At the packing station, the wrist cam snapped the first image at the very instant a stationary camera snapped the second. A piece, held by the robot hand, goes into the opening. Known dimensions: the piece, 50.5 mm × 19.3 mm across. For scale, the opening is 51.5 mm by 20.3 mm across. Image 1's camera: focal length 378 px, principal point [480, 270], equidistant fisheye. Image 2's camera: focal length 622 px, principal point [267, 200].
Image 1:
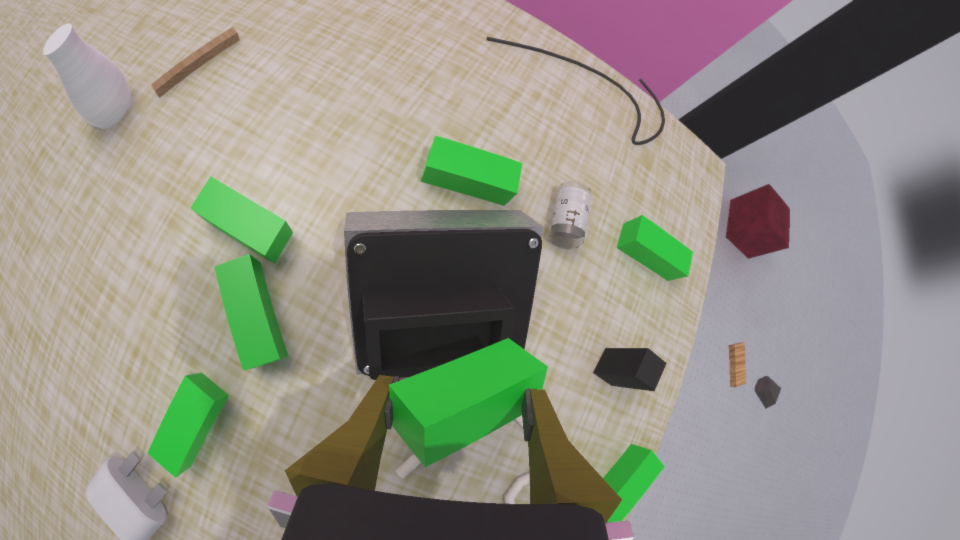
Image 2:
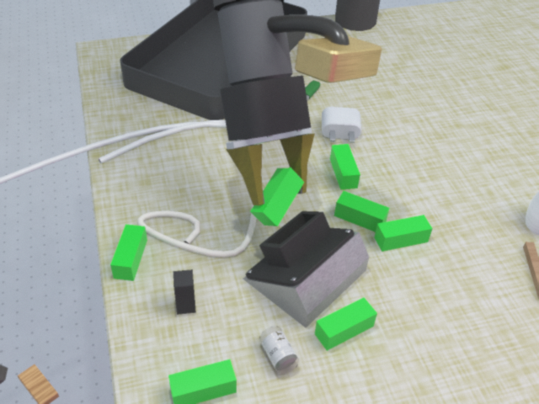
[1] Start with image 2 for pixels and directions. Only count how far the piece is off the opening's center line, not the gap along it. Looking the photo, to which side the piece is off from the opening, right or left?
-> Right
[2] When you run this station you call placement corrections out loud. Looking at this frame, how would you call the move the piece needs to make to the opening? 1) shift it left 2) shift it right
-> 1
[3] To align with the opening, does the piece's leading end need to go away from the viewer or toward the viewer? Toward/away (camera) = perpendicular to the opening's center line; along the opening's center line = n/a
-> away
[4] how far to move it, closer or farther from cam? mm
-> farther, 1.3 mm
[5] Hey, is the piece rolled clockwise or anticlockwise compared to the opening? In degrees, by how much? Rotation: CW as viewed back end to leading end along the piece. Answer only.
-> 0 deg
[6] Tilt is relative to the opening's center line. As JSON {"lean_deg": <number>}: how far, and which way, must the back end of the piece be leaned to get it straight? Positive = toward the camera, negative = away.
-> {"lean_deg": -13}
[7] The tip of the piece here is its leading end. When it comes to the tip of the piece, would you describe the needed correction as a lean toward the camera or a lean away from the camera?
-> Toward
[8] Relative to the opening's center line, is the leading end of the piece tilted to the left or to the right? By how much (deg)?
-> 18 deg right
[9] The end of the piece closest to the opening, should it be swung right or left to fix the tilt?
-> It should be swung left.
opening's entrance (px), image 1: [442, 345]
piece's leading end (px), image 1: [452, 381]
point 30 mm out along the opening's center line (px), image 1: [460, 394]
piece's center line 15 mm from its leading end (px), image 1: [479, 405]
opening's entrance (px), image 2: [291, 228]
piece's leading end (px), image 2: [284, 203]
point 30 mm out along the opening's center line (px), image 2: [279, 200]
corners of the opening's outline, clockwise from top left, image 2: [265, 242], [302, 213], [316, 214], [280, 244]
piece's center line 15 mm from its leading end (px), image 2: [274, 193]
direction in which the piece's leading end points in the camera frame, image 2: [0.61, 0.61, 0.50]
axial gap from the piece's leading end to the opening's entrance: 25.6 mm
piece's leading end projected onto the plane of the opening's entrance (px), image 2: [294, 227]
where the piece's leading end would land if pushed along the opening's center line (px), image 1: [438, 340]
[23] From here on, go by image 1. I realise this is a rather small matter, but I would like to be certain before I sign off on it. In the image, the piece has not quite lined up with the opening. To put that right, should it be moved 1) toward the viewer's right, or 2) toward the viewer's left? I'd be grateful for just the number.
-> 1
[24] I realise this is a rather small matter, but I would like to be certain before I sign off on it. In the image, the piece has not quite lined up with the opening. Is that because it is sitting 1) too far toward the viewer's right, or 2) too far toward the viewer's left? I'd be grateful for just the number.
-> 2
